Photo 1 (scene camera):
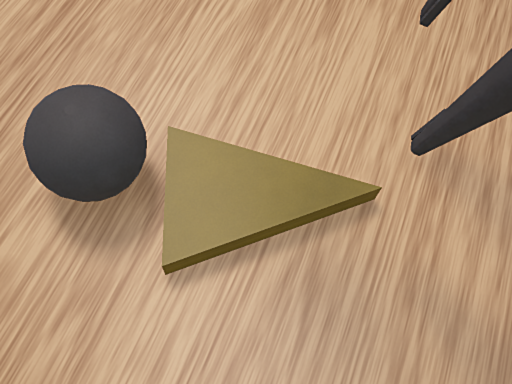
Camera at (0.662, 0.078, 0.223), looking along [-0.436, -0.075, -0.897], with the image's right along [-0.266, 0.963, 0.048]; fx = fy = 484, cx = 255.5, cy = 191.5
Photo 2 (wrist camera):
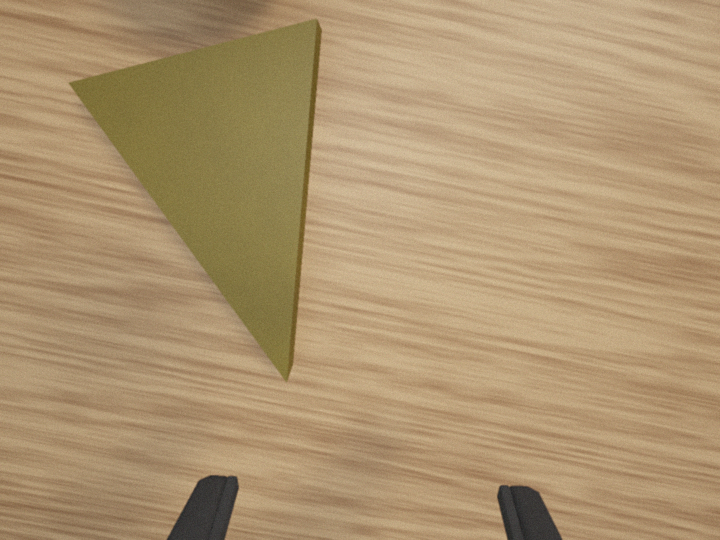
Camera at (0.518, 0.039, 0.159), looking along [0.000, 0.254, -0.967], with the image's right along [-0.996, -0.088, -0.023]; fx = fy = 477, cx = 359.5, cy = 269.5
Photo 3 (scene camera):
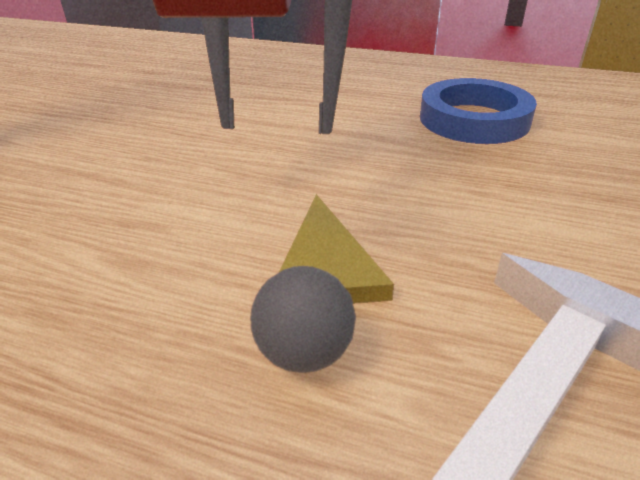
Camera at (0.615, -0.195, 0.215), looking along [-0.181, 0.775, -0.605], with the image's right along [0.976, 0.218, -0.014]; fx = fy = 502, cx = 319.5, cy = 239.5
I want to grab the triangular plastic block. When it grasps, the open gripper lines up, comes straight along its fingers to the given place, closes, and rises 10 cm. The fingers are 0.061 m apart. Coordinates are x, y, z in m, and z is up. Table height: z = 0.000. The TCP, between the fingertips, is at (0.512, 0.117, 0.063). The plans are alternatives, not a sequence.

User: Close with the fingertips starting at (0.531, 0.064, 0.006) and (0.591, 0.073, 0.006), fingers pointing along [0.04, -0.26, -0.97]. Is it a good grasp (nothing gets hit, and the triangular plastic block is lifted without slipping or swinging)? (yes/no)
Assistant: yes

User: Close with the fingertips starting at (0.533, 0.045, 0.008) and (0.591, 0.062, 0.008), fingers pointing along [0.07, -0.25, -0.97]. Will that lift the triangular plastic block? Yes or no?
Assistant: Yes

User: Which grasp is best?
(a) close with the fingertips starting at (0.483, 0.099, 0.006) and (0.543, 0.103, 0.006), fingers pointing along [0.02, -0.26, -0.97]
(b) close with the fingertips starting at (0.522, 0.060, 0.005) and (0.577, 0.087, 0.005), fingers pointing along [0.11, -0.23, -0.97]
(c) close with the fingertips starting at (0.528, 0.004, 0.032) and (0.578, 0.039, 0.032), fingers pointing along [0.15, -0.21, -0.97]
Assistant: (b)

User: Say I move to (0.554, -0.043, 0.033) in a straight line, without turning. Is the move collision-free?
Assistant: No

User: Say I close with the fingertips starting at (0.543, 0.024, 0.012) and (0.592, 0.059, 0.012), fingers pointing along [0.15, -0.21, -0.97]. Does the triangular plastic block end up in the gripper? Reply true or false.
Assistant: false

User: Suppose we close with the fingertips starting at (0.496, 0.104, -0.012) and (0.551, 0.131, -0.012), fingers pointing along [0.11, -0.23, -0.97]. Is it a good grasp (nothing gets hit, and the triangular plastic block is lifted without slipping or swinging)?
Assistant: No
